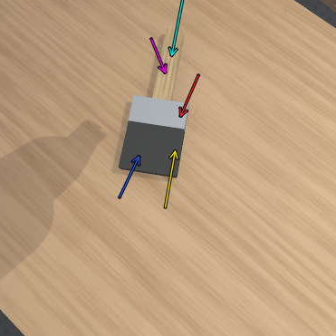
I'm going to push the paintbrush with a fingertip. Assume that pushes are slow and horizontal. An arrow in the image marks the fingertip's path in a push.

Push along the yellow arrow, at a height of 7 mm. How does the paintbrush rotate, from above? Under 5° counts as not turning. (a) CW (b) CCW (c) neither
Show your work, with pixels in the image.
The push goes from (165, 207) to (175, 151).
In the image, it goes mostly up.
The center of mass is at (160, 111).
The push's line passes right of the center of mass.
Pushing up, right of the center of mass, turns it counterclockwise.
Answer: b
